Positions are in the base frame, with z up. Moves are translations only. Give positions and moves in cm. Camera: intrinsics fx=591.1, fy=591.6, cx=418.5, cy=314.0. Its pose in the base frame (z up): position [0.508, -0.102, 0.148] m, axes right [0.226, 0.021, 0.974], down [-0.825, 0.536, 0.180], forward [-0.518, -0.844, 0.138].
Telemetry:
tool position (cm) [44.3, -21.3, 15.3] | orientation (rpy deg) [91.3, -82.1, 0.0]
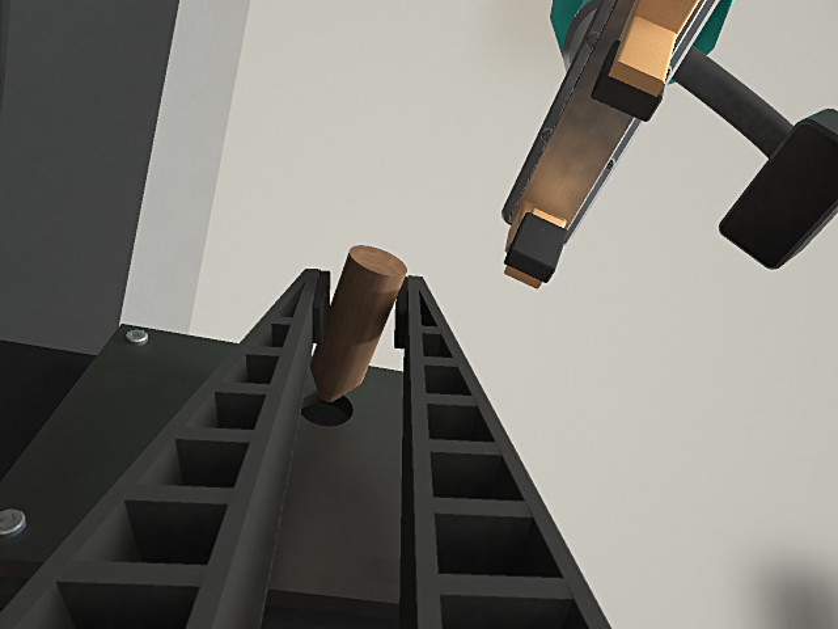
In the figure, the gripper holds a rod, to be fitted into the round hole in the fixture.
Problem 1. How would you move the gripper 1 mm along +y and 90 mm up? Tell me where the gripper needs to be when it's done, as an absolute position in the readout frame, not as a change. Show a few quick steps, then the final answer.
Now at [44.3, -21.3, 15.3]
Move by [0.0, 0.1, 9.0]
x: 44.3 + 0.0 = 44.3
y: -21.3 + 0.1 = -21.2
z: 15.3 + 9.0 = 24.3
=> [44.3, -21.2, 24.3]
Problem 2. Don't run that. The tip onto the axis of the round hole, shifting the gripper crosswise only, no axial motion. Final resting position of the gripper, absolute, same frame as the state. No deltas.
[44.3, -21.2, 15.3]
